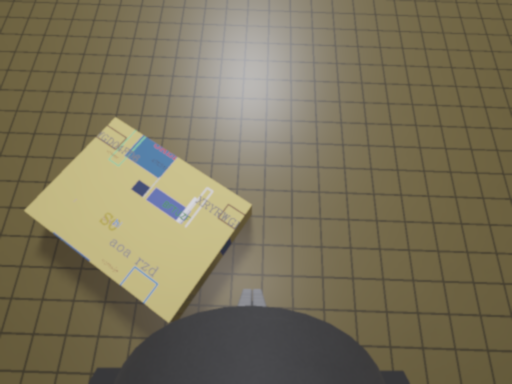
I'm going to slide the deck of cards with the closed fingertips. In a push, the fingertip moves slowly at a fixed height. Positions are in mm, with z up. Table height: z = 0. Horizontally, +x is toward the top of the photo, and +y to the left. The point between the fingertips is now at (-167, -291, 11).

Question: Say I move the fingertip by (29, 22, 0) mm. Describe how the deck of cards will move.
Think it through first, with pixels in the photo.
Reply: The push goes from (252, 295) to (207, 232).
In the photo, it goes mostly up.
The center of mass is at (145, 212).
The push's line passes right of the center of mass.
Pushing up, right of the center of mass, turns it counterclockwise.
Answer: It slides, and turns counterclockwise by about 10° (seen from above).

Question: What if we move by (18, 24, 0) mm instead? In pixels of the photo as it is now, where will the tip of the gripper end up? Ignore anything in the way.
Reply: (200, 254)

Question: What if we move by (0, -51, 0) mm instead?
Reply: (363, 295)

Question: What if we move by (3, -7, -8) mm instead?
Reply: (266, 289)
